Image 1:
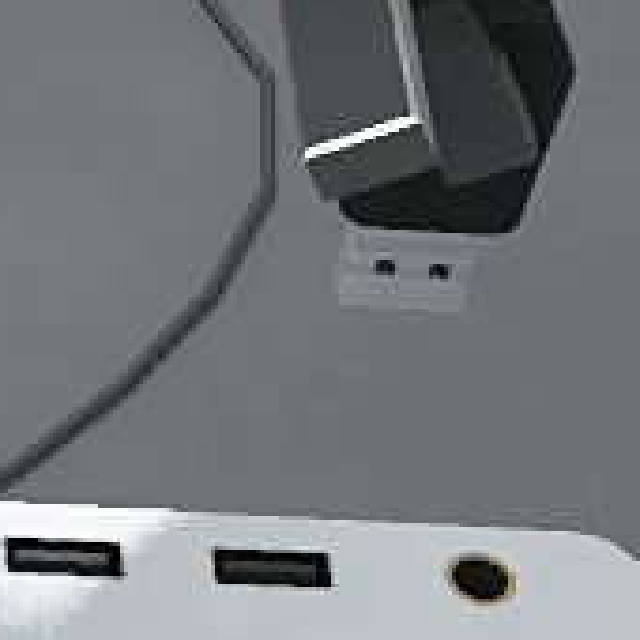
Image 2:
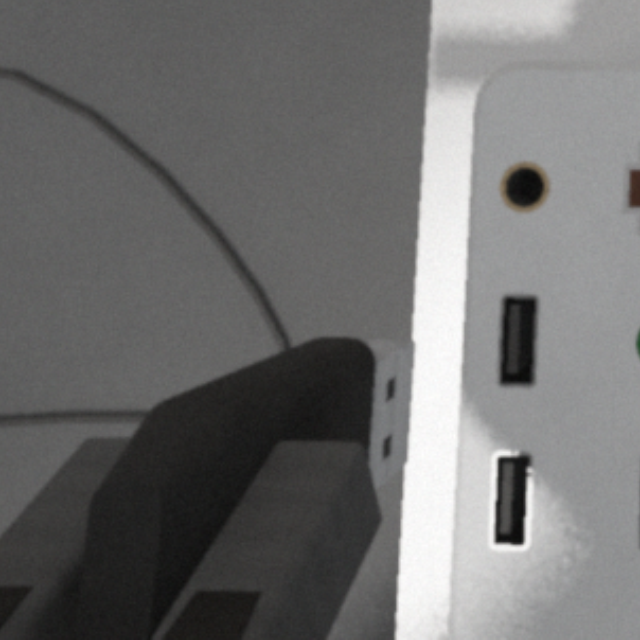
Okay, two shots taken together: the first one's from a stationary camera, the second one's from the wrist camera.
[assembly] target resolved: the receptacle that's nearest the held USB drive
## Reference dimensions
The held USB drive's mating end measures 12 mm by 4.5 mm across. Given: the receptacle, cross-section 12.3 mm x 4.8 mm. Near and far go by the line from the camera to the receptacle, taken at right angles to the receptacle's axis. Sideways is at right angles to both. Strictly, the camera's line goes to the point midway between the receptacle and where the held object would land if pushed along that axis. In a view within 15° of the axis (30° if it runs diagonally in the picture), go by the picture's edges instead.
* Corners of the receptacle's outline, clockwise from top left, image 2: [503, 296], [536, 297], [532, 384], [499, 384]
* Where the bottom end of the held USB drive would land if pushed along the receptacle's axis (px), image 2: [517, 313]
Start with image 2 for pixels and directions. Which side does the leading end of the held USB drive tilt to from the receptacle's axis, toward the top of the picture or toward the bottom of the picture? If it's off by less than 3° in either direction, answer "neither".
neither
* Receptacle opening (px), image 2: [518, 340]
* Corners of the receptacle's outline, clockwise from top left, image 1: [211, 548], [327, 554], [332, 588], [216, 582]
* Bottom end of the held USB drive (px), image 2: [391, 400]
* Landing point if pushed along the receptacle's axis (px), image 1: [307, 568]
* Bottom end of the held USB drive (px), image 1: [395, 293]
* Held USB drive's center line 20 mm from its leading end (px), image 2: [282, 470]
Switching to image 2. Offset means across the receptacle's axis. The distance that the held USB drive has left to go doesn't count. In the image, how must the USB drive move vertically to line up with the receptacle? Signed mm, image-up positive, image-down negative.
-3.8 mm
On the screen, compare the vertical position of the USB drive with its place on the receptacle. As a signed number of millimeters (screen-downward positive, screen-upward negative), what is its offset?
-3.8 mm
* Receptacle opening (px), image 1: [271, 568]
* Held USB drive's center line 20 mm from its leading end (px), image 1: [446, 146]
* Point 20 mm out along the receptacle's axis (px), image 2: [468, 379]
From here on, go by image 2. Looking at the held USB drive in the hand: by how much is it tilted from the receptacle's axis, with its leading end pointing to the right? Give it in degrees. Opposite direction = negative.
-0.1
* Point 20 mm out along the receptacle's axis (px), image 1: [311, 441]
